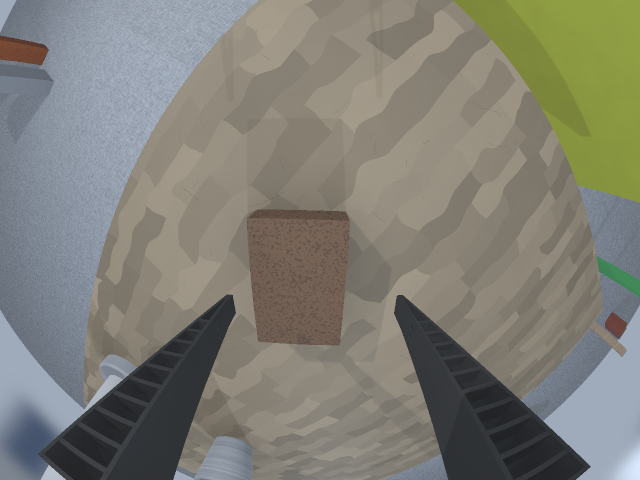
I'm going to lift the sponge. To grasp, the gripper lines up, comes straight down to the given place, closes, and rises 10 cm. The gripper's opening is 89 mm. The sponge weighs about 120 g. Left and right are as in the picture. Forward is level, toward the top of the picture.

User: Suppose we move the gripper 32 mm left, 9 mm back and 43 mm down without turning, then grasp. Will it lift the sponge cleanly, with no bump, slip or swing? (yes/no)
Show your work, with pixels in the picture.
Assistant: Open fingertips: (214, 280) and (334, 282)
Their height above the table: 9 mm
Way in: a finger hits the sponge at (335, 302).
Answer: no

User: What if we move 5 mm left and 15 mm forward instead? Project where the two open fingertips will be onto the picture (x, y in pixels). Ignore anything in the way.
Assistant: (221, 279) and (389, 280)

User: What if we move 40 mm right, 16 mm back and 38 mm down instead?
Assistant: (309, 295) and (429, 292)

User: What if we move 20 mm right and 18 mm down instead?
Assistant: (274, 289) and (417, 287)

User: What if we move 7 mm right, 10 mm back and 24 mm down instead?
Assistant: (257, 296) and (394, 296)

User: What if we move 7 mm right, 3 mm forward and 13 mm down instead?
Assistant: (250, 289) and (400, 288)

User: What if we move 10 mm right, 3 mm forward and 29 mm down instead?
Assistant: (262, 277) and (399, 276)

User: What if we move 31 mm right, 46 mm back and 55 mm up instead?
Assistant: (285, 440) and (458, 423)
